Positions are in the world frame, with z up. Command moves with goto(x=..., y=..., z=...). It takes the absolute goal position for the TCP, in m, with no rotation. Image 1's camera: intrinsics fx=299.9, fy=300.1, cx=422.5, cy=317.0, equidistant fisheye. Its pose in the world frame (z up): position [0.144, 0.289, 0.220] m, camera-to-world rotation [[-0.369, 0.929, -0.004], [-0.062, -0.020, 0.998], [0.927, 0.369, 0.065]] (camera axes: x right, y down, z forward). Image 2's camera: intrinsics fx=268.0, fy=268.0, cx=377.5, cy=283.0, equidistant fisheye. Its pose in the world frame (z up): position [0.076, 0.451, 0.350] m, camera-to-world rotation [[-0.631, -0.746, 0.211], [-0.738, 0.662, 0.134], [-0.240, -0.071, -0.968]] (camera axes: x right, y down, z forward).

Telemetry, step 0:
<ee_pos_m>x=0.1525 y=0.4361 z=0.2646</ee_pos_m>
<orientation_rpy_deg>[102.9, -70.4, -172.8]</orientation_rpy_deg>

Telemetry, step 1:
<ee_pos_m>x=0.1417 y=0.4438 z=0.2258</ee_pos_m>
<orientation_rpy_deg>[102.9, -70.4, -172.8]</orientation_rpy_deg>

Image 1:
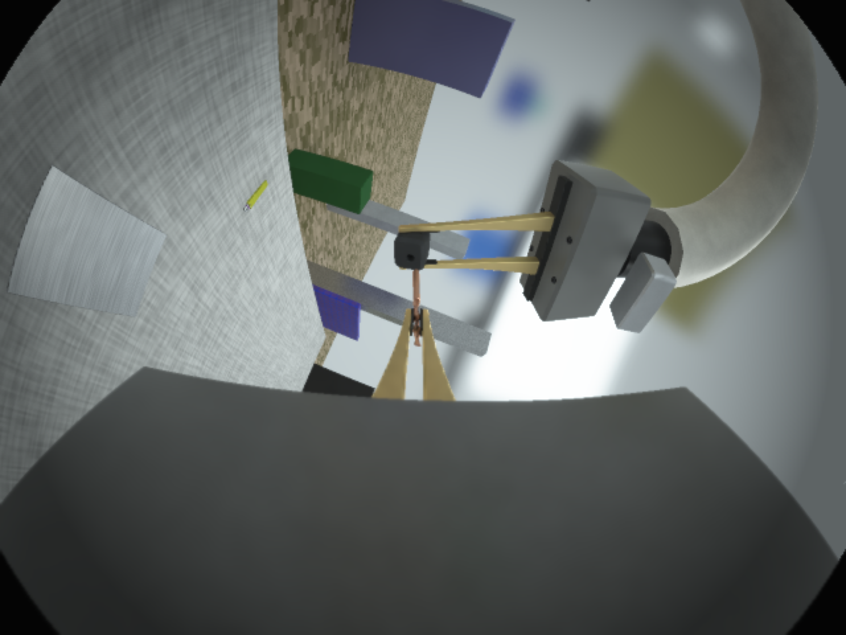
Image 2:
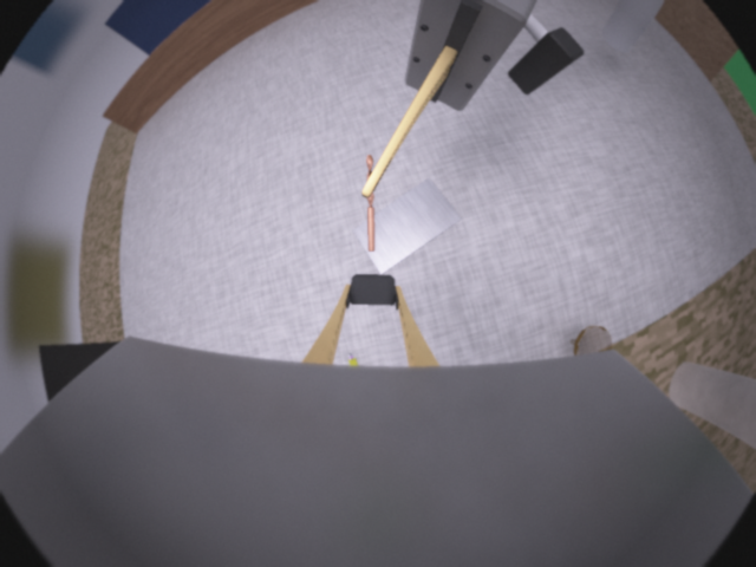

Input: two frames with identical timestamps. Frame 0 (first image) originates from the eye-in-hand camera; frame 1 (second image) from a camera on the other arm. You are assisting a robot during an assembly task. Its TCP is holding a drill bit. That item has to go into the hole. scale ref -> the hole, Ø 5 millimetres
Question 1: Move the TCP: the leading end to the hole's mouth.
goto(x=0.1342, y=0.4532, z=0.2193)
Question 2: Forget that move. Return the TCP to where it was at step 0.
goto(x=0.1525, y=0.4361, z=0.2646)
